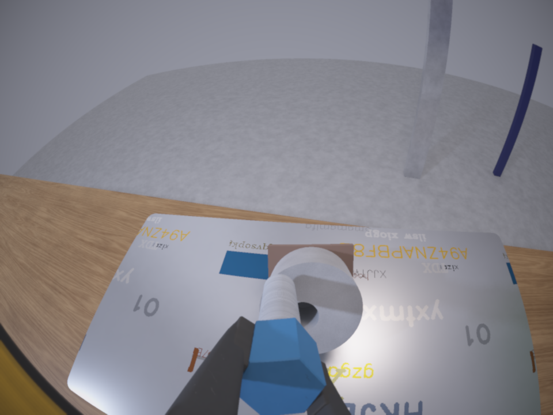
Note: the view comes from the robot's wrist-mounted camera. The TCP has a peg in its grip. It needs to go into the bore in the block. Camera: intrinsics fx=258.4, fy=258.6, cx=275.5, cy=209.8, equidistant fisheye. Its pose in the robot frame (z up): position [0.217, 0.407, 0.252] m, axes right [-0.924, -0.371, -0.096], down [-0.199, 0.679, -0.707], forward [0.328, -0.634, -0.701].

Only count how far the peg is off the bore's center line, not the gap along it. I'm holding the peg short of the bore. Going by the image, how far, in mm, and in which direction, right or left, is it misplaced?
19.6 mm, left
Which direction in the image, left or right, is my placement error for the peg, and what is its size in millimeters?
Left, 19.6 mm
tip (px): (279,288)
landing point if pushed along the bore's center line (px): (281,283)
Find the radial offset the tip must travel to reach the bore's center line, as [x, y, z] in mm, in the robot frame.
[-20.5, 12.6, -20.4]
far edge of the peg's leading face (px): (277,302)
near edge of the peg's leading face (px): (281,274)
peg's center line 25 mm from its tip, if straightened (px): (275,302)
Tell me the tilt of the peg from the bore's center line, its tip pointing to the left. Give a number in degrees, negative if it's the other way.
6
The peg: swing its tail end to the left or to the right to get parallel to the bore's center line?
left
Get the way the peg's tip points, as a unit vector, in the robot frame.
[0.33, -0.68, -0.65]
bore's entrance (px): (302,316)
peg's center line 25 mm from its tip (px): (279,303)
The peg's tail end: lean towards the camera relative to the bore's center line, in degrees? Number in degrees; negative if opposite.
0
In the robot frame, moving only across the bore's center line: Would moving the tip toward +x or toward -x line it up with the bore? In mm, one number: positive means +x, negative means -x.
-20.5
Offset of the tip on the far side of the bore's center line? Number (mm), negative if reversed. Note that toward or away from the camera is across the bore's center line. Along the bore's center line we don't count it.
-24.8
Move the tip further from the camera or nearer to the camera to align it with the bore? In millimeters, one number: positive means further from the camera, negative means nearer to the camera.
24.8
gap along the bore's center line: 11.1 mm
